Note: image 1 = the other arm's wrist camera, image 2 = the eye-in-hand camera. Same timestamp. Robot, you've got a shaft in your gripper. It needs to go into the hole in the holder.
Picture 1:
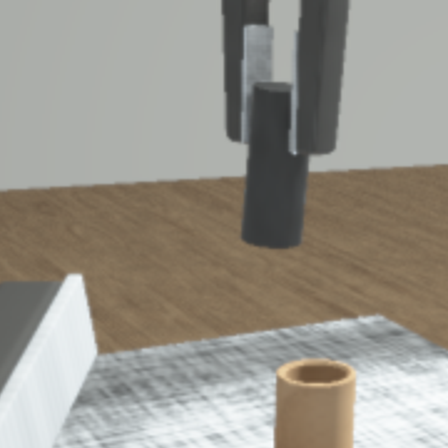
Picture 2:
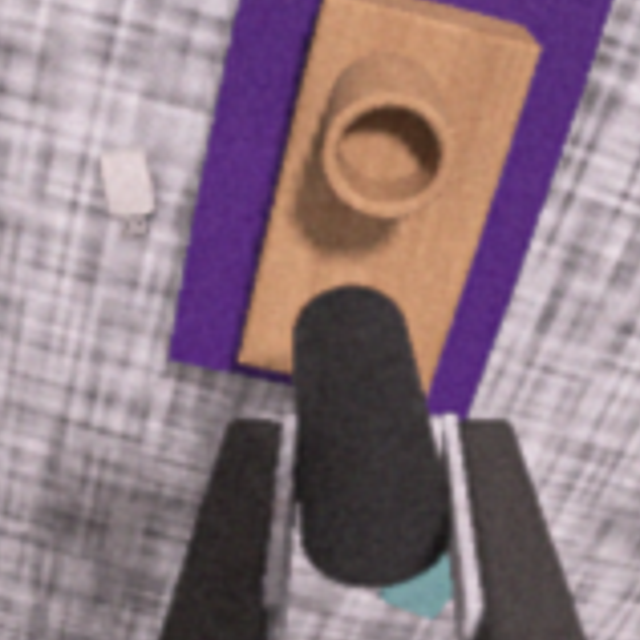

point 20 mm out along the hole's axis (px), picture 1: (318, 303)
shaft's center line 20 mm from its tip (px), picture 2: (361, 416)
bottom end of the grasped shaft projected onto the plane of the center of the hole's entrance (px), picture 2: (352, 227)
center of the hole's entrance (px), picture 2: (389, 157)
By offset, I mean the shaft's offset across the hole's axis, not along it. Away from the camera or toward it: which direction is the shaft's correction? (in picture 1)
Away from the camera.
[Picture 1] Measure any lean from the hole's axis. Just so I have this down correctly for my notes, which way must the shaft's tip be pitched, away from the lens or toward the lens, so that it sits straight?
Toward
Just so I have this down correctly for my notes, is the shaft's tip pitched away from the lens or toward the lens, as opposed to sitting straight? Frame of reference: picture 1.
Away
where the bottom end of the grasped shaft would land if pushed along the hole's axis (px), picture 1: (267, 377)
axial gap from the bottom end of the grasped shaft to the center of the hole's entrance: 39.1 mm
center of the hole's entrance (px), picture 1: (316, 371)
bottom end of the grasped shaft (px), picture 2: (350, 336)
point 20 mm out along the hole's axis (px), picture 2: (392, 200)
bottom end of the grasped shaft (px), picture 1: (271, 239)
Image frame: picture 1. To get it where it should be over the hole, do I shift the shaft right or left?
right
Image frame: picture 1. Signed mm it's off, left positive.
13.5 mm
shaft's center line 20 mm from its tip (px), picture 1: (277, 168)
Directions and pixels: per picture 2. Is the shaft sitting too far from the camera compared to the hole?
Yes
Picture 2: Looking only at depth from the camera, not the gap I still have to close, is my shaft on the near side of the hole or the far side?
It's on the far side.
